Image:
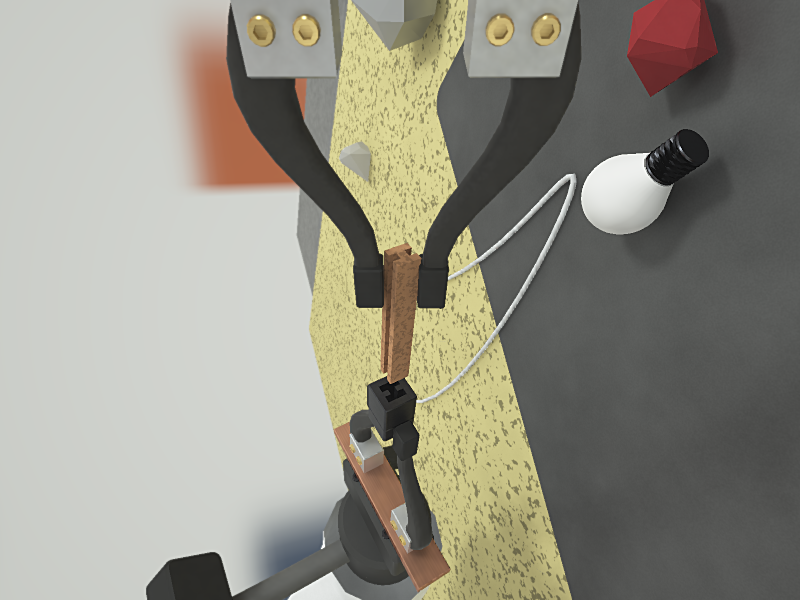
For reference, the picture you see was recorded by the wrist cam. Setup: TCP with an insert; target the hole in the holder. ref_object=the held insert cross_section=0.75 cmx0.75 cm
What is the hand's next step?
It's lined up and straight, so push it straight in.
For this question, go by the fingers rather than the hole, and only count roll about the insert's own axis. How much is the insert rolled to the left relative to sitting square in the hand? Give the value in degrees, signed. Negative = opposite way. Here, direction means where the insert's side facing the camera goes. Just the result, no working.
-31
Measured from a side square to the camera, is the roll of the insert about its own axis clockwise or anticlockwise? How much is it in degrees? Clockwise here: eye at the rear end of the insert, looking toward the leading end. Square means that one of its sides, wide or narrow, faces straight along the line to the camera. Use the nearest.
Anticlockwise, 33 deg
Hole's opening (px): (392, 390)
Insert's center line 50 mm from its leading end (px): (401, 269)
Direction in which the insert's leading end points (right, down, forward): [-0.04, 0.68, 0.73]
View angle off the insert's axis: 35 deg
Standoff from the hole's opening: 11.7 mm
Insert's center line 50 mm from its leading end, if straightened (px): (401, 270)
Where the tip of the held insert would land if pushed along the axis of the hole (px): (393, 390)
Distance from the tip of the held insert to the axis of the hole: 0.2 mm
